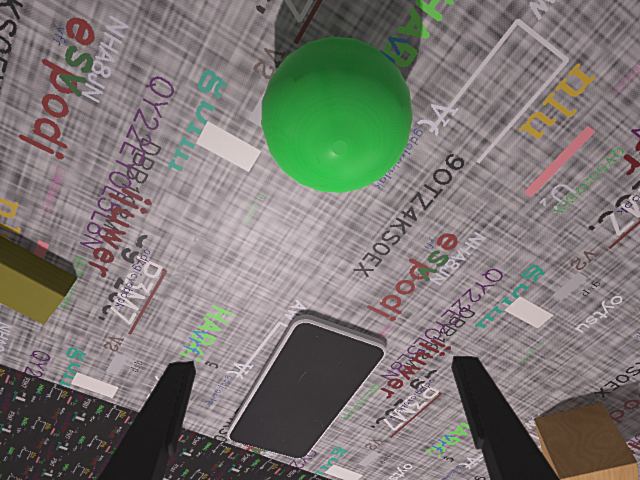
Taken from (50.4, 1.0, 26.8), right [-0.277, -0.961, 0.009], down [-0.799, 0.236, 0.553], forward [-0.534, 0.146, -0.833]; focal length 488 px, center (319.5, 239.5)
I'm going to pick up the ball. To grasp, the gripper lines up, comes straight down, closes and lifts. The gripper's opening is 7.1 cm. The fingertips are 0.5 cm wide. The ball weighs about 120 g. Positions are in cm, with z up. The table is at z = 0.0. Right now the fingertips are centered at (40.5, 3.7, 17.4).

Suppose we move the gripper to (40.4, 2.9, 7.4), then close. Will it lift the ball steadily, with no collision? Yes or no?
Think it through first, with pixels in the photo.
Open fingertips: (258, 191) and (417, 188)
Their height above the table: 7.4 cm
Way in: clear.
Between the pads: nothing. They close 0.5 cm short of it.
Answer: No

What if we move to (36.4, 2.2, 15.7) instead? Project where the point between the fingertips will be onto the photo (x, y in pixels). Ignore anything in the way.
(395, 395)
